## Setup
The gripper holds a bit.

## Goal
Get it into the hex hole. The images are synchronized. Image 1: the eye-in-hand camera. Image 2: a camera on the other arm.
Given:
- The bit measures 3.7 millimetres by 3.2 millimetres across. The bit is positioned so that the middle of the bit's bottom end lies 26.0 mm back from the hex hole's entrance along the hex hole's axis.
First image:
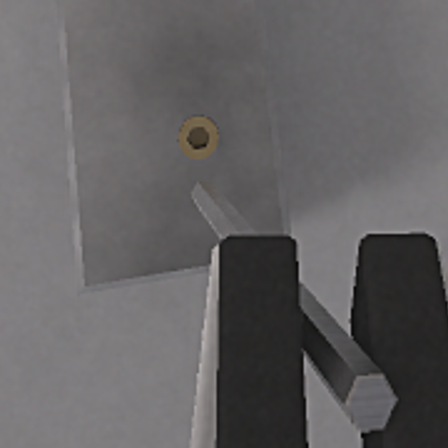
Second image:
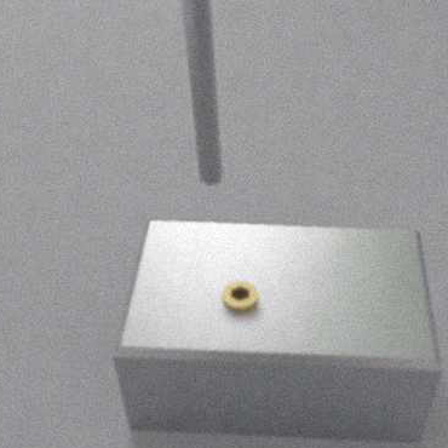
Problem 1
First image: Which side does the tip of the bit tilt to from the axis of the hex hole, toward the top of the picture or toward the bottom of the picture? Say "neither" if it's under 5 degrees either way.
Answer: neither
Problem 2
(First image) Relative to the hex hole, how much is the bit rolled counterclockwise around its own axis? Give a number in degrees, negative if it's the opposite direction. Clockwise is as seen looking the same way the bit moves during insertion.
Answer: -7
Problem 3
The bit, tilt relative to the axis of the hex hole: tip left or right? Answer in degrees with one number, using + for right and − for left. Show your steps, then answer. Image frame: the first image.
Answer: Tip at (203, 193)
50 mm back along its center line: (276, 284)
If it were straight, that would be at (214, 294)
The difference has a component of 62.3 px right
At about 10.54 px/mm, that's 62.3 / 10.54 = 5.9 mm
Its tail end leans asin(5.9 / 50) = 7° that way, so its tip points left
=> -7
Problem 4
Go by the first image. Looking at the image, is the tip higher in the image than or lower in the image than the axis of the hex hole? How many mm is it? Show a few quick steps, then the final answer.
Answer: Tip at (203, 193), hex hole at (198, 137)
Gap along the axis ≈ 26.0 mm
Pushed straight in, it lands at (200, 164)
Its miss has a component of 26.2 px toward the bottom of the picture
Scale that way ≈ 6.3 px/mm
Offset = 26.2 / 6.3 = 4.2 mm
=> Lower, 4.2 mm
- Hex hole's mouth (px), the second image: (240, 293)
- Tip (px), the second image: (211, 179)
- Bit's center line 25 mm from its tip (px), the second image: (199, 40)
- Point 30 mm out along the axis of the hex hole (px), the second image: (236, 159)
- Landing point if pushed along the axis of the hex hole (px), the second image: (217, 292)
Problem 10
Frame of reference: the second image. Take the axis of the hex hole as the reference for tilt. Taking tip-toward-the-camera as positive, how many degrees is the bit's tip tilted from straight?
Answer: -7 degrees
